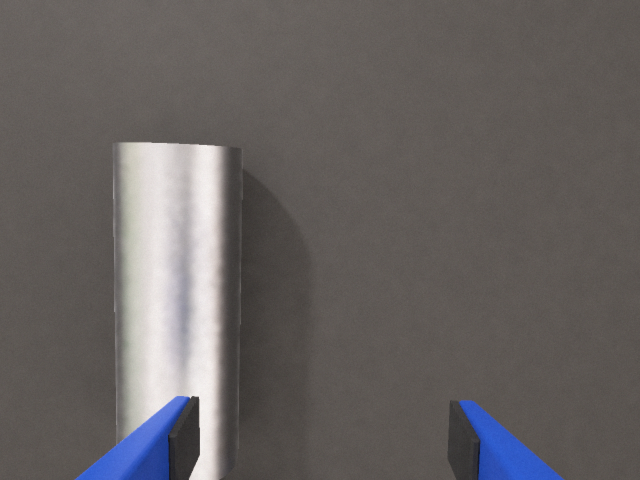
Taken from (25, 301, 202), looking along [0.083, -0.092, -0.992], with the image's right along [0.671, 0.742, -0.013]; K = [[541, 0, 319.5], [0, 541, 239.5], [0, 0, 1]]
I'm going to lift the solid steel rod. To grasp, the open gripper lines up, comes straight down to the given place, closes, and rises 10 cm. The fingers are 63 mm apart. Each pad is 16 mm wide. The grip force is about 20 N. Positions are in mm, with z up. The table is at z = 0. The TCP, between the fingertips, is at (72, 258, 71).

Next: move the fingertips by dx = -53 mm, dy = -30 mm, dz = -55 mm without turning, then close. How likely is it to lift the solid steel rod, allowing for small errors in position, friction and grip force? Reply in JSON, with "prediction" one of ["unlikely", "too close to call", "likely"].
{"prediction": "likely"}

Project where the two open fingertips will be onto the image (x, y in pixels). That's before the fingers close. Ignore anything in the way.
(71, 300) and (249, 302)

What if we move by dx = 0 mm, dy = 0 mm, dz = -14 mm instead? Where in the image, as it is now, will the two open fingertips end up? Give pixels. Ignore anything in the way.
(212, 401) and (436, 405)

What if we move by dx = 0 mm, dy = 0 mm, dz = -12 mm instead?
(210, 404) and (438, 408)
